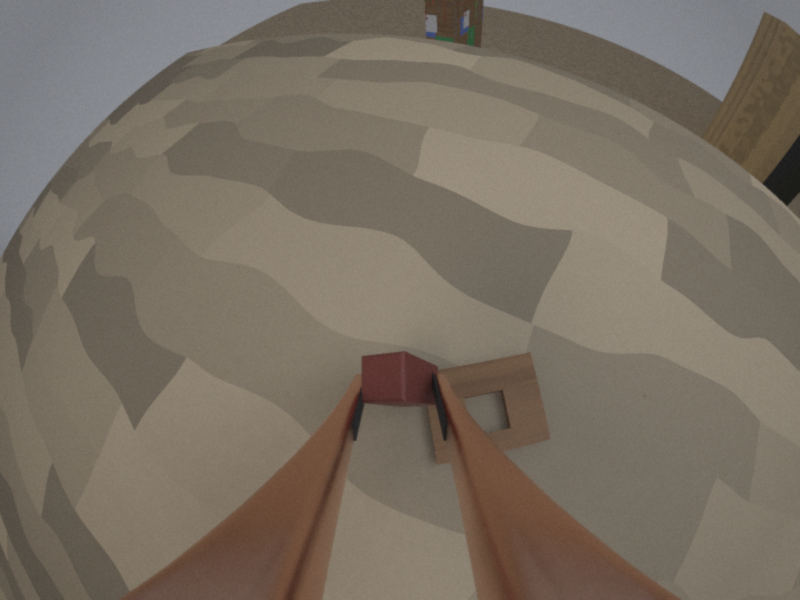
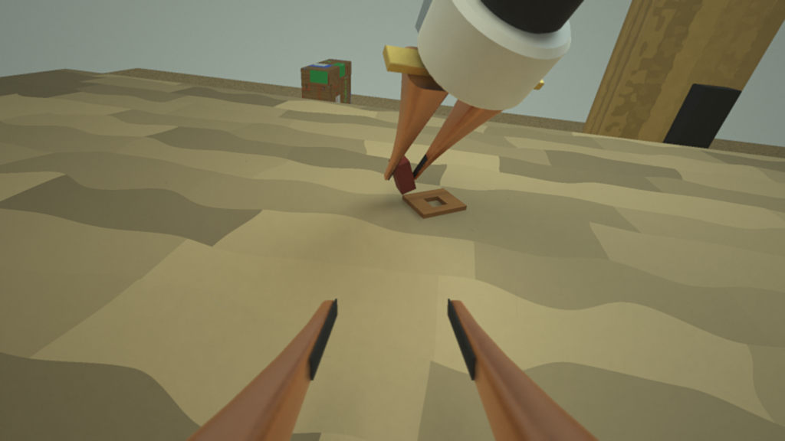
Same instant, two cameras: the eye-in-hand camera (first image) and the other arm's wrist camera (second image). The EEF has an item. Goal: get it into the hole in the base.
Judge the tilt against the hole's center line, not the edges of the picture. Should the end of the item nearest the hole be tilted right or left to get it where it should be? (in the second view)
left
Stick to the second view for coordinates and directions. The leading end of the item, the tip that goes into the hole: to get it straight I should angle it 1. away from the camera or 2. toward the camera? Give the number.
2
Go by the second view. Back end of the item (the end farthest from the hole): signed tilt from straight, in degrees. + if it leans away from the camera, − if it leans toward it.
-13°
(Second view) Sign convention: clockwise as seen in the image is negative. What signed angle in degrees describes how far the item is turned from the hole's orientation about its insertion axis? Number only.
-8
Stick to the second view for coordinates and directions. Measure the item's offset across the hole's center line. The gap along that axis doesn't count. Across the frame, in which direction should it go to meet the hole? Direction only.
right
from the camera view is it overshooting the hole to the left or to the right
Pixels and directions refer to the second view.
to the left
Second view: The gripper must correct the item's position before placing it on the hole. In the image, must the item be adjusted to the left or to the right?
To the right
